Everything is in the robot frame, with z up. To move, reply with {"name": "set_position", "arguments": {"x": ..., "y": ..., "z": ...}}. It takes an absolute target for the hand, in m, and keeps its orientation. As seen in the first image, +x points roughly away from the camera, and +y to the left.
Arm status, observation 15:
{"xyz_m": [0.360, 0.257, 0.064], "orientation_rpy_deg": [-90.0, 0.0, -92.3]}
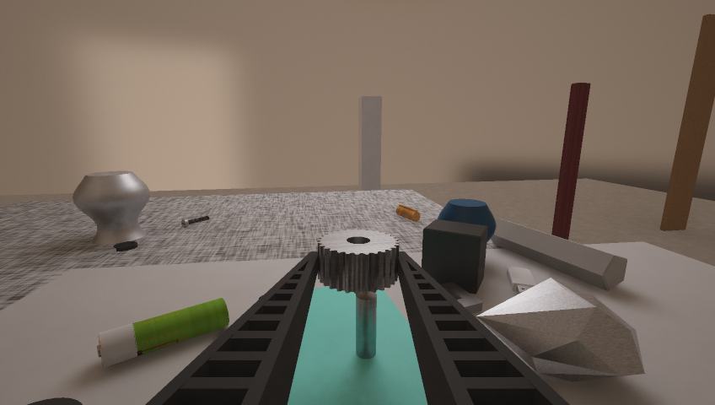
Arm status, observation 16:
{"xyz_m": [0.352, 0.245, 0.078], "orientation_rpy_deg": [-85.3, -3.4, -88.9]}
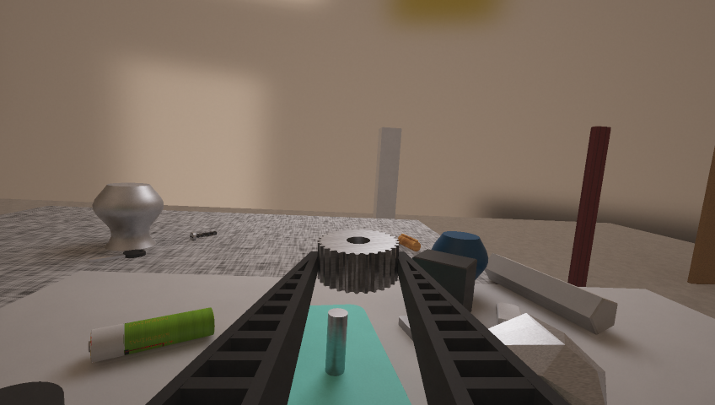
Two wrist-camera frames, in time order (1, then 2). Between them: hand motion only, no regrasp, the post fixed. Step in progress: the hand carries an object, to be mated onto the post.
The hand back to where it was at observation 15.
{"name": "set_position", "arguments": {"x": 0.360, "y": 0.257, "z": 0.064}}
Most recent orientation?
[-85.3, -3.4, -88.9]
